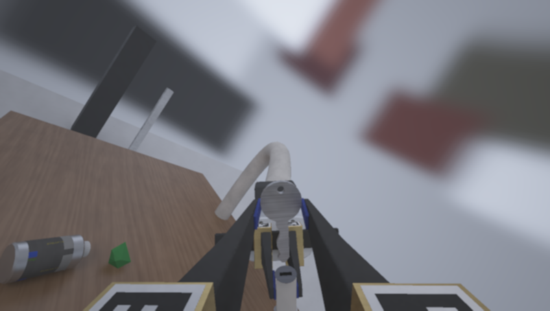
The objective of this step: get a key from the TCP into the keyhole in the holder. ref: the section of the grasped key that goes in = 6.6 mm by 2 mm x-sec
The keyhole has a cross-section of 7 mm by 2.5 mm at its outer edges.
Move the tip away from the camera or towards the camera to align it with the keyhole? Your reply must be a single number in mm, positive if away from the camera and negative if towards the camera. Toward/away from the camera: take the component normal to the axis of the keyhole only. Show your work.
Tip at (283,261), keyhole at (285,273)
Gap along the axis ≈ 8.5 mm
Pushed straight in, it lands at (283,274)
Its miss has a component of 0.3 px towards the camera
Scale that way ≈ 1.42 px/mm
Offset = 0.3 / 1.42 = 0.2 mm
So: 0.2

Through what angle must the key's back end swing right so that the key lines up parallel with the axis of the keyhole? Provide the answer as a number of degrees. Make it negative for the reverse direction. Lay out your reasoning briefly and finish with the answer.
Tip at (283,261)
30 mm back along its center line: (281,210)
If it were straight, that would be at (282,211)
The difference has a component of 1.4 px left
At about 1.88 px/mm, that's 1.4 / 1.88 = 0.7 mm
Its back end leans asin(0.7 / 30) = 1° that way, so its tip points right
So: 1

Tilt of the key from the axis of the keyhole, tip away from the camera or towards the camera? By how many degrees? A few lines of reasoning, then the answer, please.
If it were straight, the key would be seen about 50° from end-on
It's seen about 53° from end-on
Its back end leans 53 - 50 = 3° away from the camera, so its tip points towards the camera
So: towards, 3°
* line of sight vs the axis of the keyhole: 47°
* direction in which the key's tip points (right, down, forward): [0.04, 0.99, 0.14]
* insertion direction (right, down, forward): [0.02, 0.98, 0.19]
